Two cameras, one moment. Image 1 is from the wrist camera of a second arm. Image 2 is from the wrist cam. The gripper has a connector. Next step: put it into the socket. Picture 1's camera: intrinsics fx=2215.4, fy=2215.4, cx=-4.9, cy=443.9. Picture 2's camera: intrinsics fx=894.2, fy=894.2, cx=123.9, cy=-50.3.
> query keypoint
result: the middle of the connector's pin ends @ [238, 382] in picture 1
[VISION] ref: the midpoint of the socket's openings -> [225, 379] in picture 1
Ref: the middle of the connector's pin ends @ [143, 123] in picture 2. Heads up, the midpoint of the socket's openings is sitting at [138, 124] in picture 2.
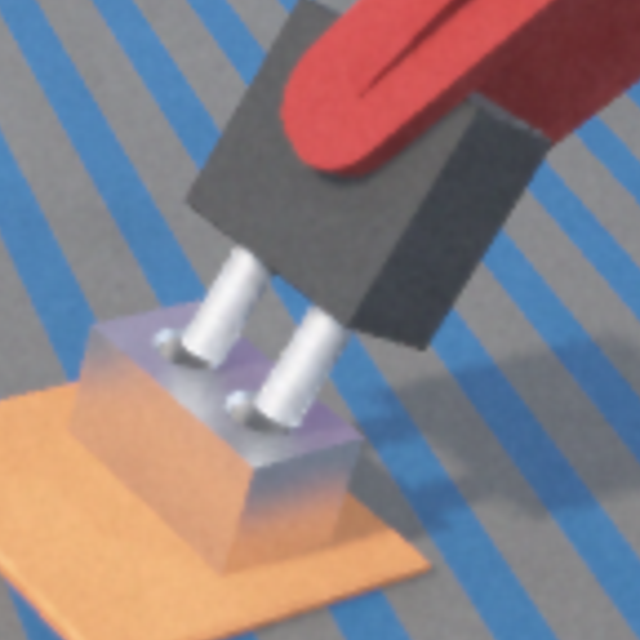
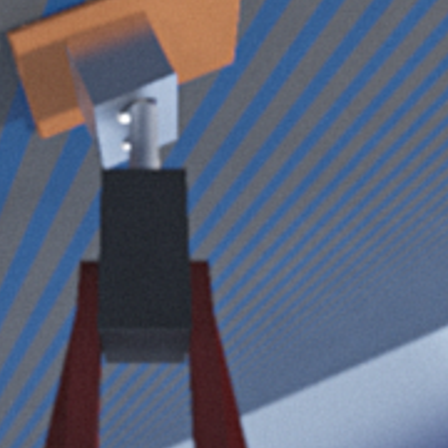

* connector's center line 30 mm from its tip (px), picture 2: [144, 308]
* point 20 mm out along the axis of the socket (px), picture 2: [186, 230]
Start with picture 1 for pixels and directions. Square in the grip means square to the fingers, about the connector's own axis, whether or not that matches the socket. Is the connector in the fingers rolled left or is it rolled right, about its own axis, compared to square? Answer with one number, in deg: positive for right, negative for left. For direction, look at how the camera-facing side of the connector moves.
0
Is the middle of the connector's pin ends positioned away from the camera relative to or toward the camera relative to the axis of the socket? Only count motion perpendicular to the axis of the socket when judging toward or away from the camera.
toward
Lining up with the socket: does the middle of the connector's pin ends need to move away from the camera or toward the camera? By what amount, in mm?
away, 2 mm
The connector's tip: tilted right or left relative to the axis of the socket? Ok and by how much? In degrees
left, 15°
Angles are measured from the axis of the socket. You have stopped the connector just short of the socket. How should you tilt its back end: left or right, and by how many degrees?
Left, 15°
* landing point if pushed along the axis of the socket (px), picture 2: [140, 117]
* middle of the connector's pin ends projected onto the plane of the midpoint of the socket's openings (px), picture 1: [235, 392]
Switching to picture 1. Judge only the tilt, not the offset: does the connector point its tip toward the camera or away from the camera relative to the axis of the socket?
toward
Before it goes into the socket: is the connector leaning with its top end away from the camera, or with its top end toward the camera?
away
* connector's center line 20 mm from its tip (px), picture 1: [341, 208]
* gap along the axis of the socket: 1 mm
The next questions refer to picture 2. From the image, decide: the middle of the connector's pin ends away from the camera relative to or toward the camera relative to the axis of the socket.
toward
